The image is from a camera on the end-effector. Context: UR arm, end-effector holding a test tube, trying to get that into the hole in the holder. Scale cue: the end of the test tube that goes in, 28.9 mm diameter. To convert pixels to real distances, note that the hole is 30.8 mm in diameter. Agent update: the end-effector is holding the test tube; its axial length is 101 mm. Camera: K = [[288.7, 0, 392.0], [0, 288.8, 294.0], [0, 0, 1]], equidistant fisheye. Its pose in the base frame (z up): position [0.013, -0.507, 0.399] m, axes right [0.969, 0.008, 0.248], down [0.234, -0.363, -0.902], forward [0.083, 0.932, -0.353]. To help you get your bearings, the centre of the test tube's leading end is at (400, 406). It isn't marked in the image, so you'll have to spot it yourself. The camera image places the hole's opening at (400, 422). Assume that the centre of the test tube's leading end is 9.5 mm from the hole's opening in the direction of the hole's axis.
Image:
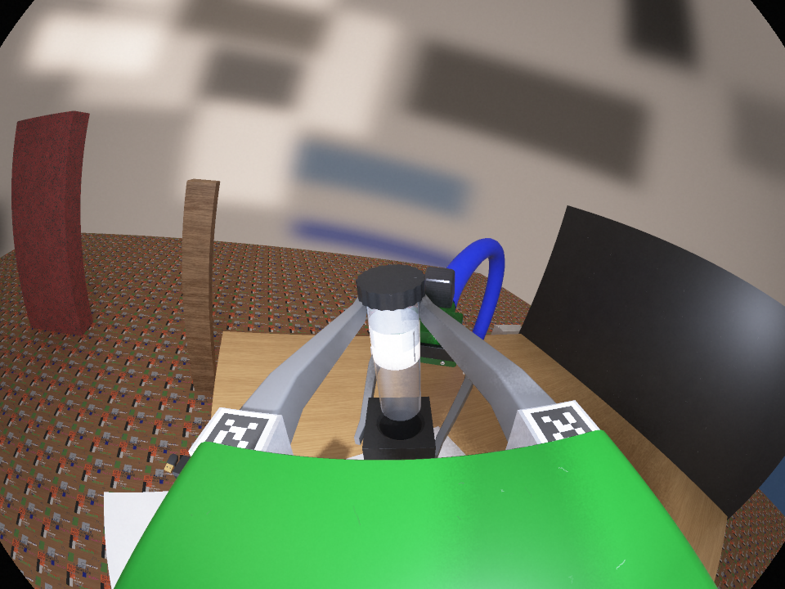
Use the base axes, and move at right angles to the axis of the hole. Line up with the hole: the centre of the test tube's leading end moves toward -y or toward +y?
-y
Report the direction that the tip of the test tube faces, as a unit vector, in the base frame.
[0.31, 0.12, -0.94]
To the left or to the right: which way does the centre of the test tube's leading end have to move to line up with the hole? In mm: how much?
0.5 mm left
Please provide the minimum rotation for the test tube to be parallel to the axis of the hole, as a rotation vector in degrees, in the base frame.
[-7, 2, -2]
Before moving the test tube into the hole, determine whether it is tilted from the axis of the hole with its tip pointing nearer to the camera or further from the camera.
Further
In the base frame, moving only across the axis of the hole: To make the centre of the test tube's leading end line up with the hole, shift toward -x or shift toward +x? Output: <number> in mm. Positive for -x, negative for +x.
0.4
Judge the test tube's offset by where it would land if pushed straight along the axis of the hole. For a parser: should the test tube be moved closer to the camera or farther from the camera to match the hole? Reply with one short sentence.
It should be moved closer to the camera.
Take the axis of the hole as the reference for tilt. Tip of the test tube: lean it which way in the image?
Left
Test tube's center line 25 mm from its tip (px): (399, 382)
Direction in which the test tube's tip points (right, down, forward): [0.07, 0.88, 0.47]
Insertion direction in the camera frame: [0.03, 0.93, 0.36]
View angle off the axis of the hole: 43°
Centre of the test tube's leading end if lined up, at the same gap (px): (400, 413)
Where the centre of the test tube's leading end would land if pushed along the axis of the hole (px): (401, 415)
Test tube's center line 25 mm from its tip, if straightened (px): (400, 379)
